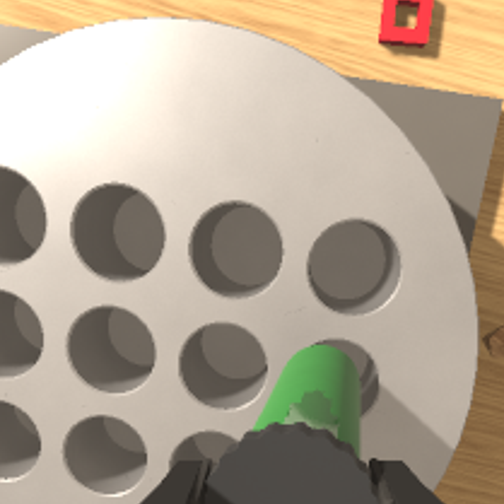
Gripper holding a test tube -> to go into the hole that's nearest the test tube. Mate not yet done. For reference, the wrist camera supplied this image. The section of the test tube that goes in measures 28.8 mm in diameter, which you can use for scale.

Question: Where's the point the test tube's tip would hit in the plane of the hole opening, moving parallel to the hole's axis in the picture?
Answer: [320, 382]

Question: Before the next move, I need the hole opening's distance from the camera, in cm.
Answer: 24.3 cm

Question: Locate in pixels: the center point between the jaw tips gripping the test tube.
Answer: [290, 484]

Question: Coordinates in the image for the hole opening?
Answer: [335, 384]

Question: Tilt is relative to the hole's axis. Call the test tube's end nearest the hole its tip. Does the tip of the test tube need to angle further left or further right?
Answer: Further left

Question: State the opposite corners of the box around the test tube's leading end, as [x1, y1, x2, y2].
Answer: [285, 348, 356, 417]

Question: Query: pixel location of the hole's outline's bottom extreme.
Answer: [334, 425]

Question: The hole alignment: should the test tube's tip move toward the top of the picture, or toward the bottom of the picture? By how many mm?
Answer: Down, 0.7 mm
